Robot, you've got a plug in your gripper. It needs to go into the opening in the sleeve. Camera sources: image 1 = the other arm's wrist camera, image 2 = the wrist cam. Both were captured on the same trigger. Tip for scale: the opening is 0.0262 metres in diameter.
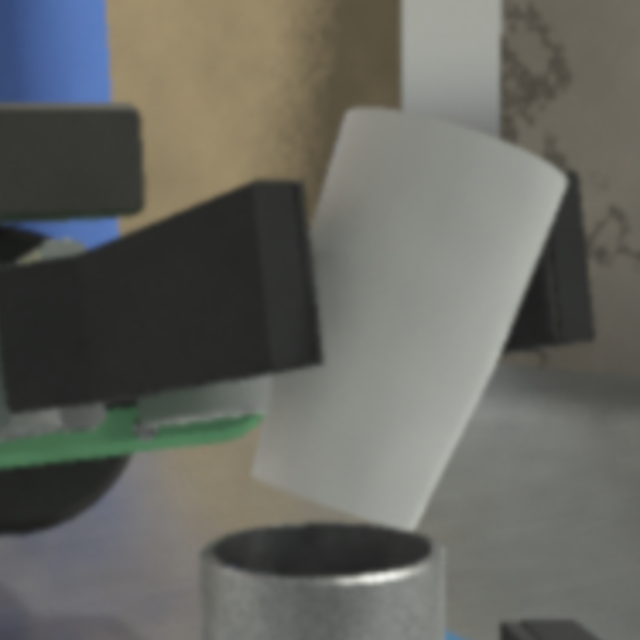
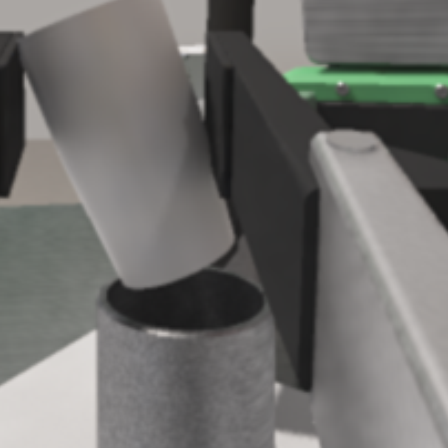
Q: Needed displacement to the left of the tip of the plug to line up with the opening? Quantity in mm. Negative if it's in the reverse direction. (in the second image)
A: -1

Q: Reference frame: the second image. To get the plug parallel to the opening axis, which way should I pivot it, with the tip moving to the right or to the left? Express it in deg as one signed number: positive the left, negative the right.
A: 21

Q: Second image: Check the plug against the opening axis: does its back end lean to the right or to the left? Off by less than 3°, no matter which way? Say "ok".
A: Left

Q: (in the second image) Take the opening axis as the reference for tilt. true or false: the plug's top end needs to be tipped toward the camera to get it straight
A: true
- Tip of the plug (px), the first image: (331, 502)
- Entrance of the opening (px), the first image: (321, 548)
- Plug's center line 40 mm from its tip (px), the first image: (445, 177)
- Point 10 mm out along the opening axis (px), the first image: (320, 466)
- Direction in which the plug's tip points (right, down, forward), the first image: [-0.32, 0.94, 0.08]
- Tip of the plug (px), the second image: (178, 258)
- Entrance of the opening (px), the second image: (184, 295)
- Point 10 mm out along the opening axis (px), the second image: (184, 233)
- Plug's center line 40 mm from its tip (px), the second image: (92, 33)
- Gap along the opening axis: 6 mm
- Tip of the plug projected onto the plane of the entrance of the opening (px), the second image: (178, 293)
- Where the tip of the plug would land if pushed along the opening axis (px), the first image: (332, 548)

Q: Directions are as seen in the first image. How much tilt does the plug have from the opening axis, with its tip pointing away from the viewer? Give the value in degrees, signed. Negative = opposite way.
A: -8

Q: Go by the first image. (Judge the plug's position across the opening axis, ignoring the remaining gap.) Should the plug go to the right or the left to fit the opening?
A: It should go to the left.

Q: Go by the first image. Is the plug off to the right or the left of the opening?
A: It's off to the right.
